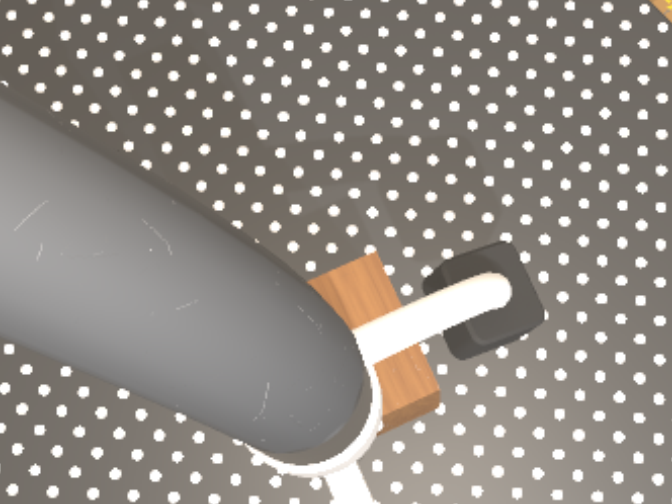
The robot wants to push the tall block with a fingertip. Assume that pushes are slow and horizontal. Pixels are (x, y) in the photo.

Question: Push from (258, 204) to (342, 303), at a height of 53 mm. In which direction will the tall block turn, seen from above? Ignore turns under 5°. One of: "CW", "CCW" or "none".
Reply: none
